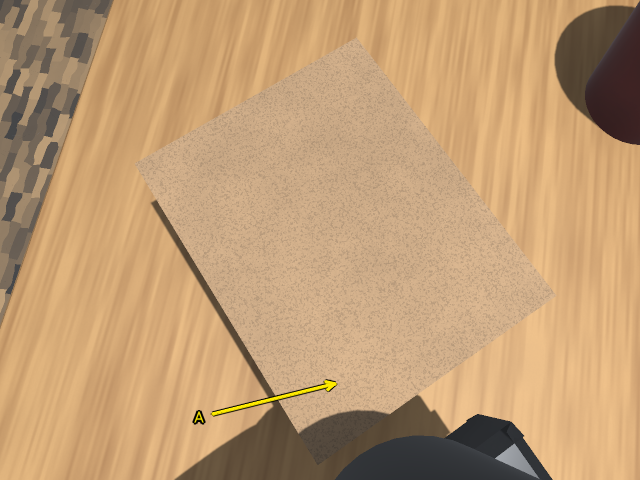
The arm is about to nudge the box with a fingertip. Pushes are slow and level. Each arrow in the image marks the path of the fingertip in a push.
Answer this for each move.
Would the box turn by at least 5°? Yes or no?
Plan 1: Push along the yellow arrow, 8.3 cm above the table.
Yes
